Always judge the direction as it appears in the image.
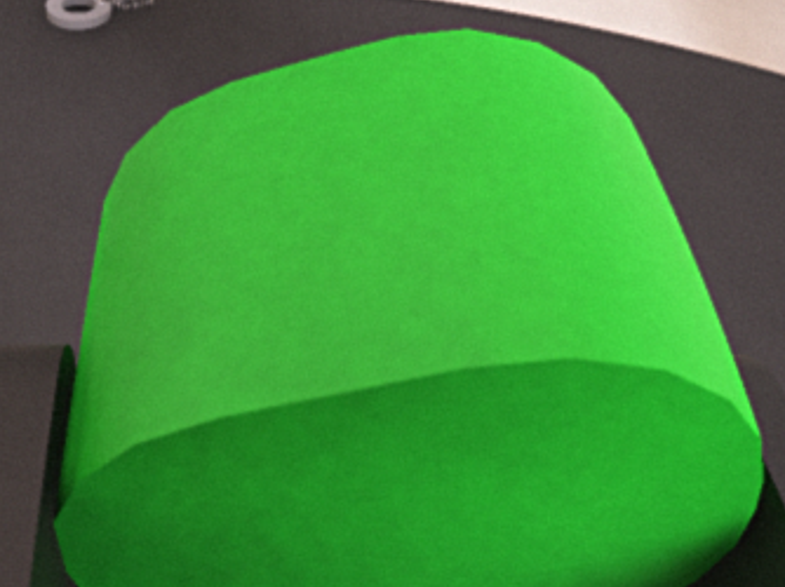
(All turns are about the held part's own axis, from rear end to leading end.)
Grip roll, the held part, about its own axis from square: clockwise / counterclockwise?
Counterclockwise
